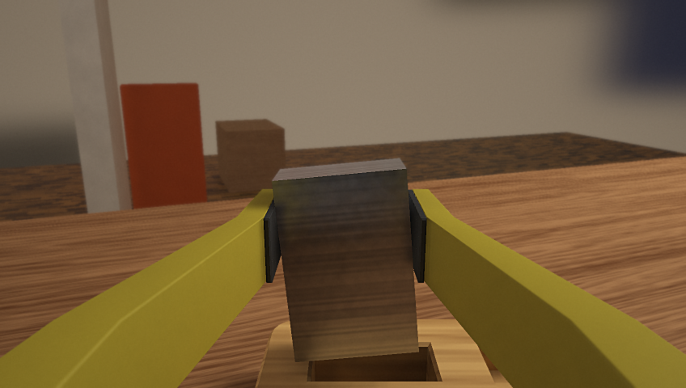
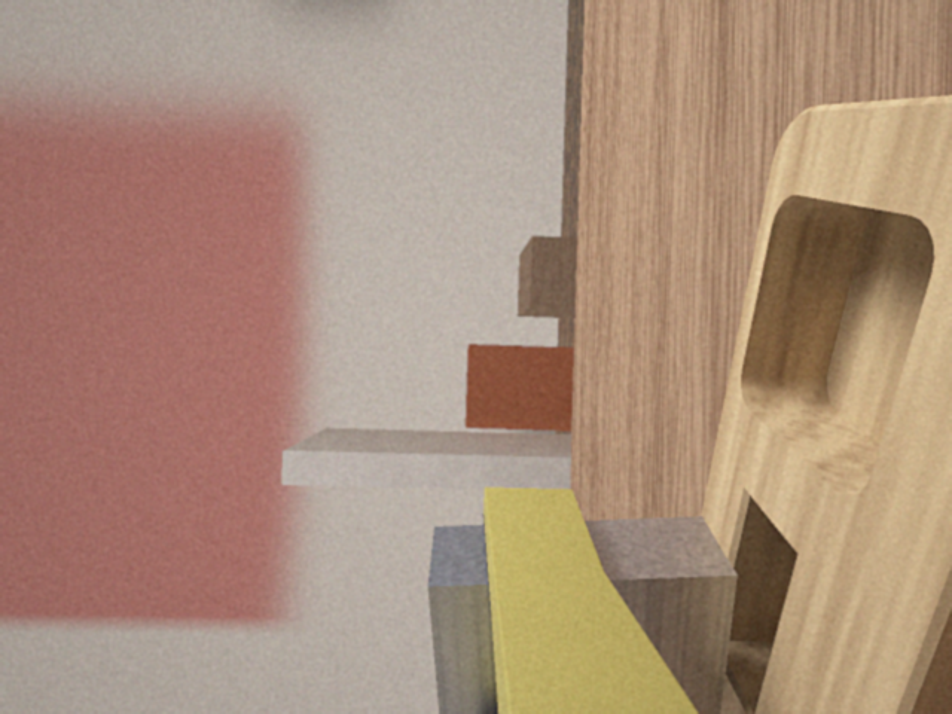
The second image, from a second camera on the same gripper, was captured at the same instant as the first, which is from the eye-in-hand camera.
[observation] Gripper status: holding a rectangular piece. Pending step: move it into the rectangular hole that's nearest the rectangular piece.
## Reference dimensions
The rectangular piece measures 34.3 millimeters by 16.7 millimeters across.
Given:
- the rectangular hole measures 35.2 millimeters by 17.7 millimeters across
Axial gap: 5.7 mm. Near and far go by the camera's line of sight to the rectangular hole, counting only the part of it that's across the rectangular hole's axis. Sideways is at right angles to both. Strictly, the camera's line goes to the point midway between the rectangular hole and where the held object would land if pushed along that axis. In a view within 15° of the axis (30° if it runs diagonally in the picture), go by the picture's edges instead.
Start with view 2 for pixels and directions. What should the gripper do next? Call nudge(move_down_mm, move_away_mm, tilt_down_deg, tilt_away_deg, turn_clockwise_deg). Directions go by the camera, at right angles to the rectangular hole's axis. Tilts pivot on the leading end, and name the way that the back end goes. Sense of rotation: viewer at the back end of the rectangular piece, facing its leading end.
nudge(-2.9, -3.9, -3, -5, 0)
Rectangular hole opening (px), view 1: (372,360)
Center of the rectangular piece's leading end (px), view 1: (356,341)
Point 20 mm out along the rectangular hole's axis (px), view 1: (373,298)
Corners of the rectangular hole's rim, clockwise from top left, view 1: (314,343), (427,343), (438,379), (310,379)
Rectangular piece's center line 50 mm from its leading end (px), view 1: (339,174)
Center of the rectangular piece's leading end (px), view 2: (710,619)
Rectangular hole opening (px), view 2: (747,603)
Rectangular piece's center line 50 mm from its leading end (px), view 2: (445,629)
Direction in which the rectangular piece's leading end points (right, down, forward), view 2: [1.00, -0.04, -0.02]
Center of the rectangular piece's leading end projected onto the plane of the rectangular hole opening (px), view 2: (740,620)
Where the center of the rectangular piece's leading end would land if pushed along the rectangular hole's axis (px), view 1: (356,358)
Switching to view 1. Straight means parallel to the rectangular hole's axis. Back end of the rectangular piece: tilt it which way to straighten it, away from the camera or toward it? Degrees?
Toward the camera, 2°
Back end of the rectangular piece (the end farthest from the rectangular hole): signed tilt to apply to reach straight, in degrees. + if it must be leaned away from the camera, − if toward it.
-2°
